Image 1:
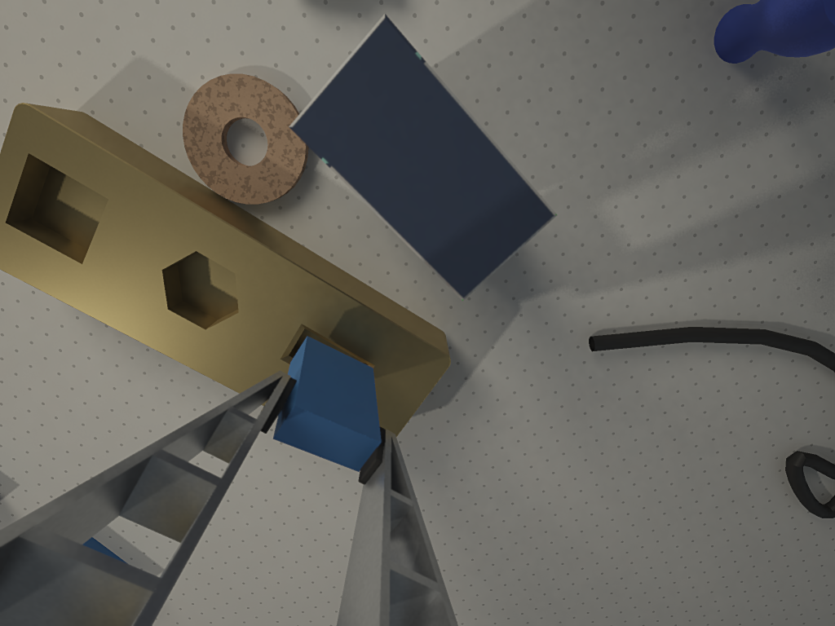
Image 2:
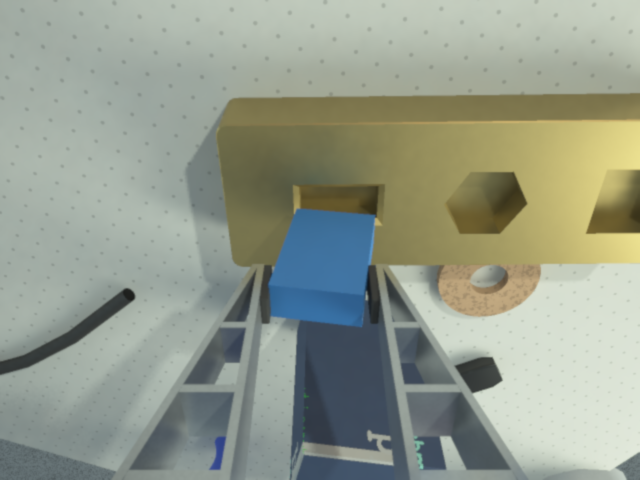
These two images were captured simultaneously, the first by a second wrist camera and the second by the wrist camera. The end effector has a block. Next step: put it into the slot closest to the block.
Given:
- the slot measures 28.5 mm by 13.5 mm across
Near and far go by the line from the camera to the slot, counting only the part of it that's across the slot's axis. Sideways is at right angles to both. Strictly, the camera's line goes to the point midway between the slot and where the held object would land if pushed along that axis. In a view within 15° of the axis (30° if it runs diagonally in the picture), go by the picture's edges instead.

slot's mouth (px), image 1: (327, 362)
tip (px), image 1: (332, 365)
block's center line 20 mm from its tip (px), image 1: (330, 396)
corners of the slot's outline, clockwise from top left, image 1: (303, 330), (368, 367), (350, 392), (287, 357)
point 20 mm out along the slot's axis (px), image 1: (317, 387)
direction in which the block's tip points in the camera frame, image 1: [-0.15, -0.40, 0.90]
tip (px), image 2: (335, 226)
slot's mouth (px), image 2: (338, 205)
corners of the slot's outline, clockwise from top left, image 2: (298, 189), (379, 188), (377, 220), (300, 221)
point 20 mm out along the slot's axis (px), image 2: (340, 237)
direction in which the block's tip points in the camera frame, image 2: [0.16, -0.58, 0.80]
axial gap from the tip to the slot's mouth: 7.7 mm
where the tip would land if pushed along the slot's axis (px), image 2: (334, 214)
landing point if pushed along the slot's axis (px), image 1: (336, 356)
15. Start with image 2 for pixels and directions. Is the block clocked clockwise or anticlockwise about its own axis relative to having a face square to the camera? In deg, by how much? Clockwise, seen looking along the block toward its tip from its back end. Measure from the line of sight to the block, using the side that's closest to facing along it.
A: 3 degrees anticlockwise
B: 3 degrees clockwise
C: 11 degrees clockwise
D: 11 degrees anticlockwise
D
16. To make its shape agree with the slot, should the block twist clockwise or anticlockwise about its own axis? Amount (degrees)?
1 degree anticlockwise
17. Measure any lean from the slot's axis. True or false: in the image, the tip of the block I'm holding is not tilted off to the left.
True
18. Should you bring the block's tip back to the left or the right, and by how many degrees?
The left, 9°
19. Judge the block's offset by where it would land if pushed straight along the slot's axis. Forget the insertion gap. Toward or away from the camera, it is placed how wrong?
Too far away from the camera
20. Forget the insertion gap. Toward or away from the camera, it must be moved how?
Toward the camera
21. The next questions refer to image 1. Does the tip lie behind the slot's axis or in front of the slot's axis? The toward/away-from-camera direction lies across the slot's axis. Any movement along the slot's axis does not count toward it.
in front
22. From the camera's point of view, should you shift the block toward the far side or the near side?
The far side
